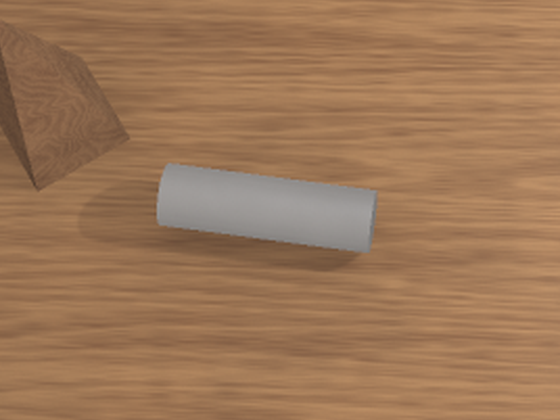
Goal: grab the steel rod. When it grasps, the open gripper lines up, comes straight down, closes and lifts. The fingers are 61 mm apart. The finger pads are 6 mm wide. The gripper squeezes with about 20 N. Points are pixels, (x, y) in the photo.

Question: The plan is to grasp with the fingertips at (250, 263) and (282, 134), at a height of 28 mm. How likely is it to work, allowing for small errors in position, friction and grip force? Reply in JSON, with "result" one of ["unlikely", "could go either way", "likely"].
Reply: {"result": "unlikely"}
